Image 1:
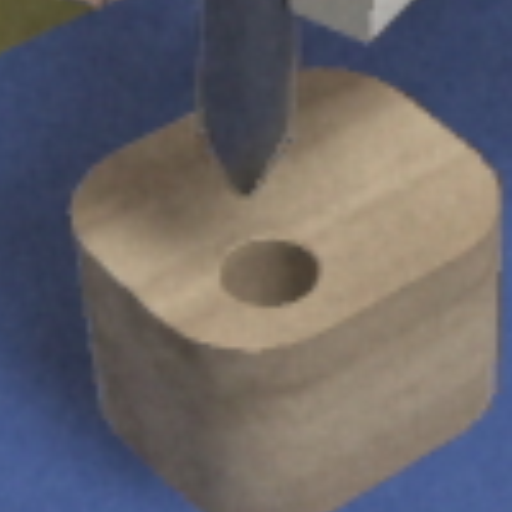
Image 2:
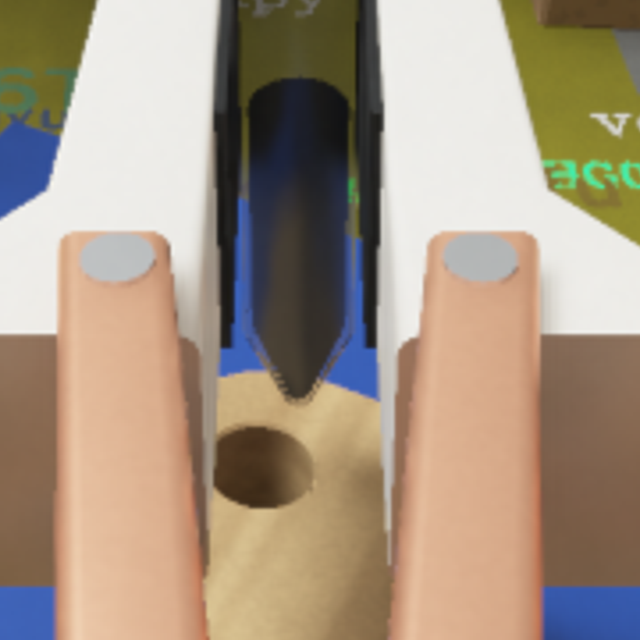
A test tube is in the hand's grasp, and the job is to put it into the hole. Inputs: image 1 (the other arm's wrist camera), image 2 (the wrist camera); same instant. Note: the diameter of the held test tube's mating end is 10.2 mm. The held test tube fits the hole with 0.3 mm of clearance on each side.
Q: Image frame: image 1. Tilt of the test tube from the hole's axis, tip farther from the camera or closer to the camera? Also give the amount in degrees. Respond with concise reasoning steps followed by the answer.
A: If it were straight, the test tube would be seen about 49° from end-on
It's seen about 46° from end-on
Its tail end leans 49 - 46 = 3° closer to the camera, so its tip points farther from the camera
Answer: 3° farther

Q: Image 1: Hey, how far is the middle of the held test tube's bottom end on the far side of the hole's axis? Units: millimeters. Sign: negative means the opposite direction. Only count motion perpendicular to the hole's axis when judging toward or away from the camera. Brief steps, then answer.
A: Image 1: tip at (243, 192), hole at (269, 270)
Image 2: tip at (298, 397), hole at (261, 464)
Let g be the gap along the axis, d the offset away from image 1's camera, and s the offset to the right in image 1
s ≈ -2.2 mm
In image 1 it looks 8.3 mm out along the axis: 0.73 g + 0.68 d = 8.3
In image 2 it looks 6.5 mm out along the axis: 0.69 g - 0.58 d - 0.44 s = 6.5
Solving: g = 9.6 mm, d = 1.9 mm
Answer: 1.9

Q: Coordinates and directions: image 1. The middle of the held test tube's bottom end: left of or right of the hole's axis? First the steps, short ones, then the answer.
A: Tip at (243, 192), hole at (269, 270)
Gap along the axis ≈ 9.7 mm
Pushed straight in, it lands at (248, 259)
Its miss has a component of 19.9 px left
Scale that way ≈ 9.24 px/mm
Offset = 19.9 / 9.24 = 2.2 mm
Answer: Left

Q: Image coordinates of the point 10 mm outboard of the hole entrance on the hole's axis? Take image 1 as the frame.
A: (264, 200)

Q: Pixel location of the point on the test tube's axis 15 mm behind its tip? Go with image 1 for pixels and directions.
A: (246, 83)

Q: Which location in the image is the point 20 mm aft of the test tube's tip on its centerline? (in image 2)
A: (298, 235)

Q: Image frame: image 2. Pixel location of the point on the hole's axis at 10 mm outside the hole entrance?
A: (269, 390)

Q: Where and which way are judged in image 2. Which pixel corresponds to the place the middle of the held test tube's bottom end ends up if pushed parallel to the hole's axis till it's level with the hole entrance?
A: (289, 468)

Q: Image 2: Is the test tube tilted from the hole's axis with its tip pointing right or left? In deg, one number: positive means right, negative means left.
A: 5

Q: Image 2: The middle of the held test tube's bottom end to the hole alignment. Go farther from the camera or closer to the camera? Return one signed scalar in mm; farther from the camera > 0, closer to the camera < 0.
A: 0.1
